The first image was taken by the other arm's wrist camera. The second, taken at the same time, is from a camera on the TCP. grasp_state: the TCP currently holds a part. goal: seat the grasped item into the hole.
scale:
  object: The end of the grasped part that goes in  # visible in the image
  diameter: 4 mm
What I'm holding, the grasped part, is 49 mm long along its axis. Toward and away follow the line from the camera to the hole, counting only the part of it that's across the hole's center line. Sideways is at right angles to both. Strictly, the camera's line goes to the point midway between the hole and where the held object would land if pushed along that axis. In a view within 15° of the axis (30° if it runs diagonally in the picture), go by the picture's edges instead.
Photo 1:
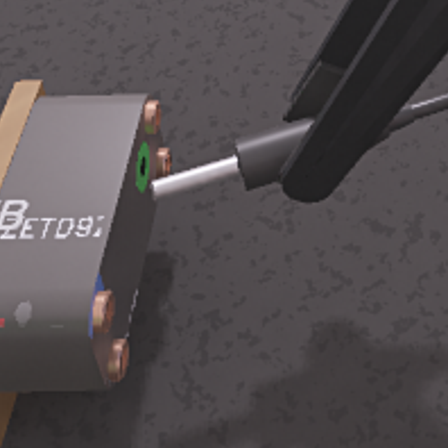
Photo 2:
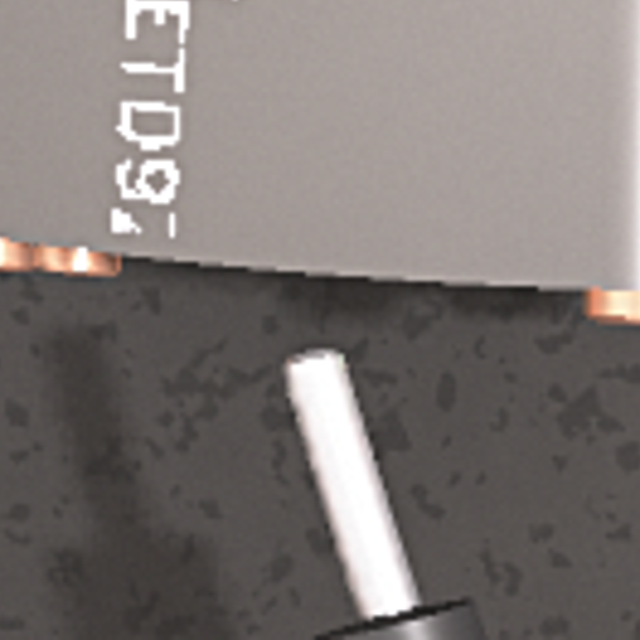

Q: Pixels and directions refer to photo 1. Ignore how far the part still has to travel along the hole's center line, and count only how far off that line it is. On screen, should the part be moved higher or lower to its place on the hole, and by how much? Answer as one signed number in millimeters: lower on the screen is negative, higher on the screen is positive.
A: +5 mm
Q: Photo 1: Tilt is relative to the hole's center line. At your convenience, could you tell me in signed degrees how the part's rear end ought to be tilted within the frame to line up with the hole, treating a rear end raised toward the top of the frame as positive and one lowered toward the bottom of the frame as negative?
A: -15°
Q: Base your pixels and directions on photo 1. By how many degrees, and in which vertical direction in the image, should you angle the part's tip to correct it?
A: 15° up
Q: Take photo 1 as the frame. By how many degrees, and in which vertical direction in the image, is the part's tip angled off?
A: 15° down
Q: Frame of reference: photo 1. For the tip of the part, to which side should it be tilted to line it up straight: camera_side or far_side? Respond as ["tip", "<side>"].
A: ["tip", "far_side"]
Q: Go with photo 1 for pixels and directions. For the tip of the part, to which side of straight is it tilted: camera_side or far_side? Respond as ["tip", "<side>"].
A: ["tip", "camera_side"]
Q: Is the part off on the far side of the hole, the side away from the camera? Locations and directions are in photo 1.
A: No
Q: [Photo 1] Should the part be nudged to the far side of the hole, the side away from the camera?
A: Yes
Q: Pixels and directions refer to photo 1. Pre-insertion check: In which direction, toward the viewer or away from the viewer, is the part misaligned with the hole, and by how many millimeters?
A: Toward the viewer, 12 mm
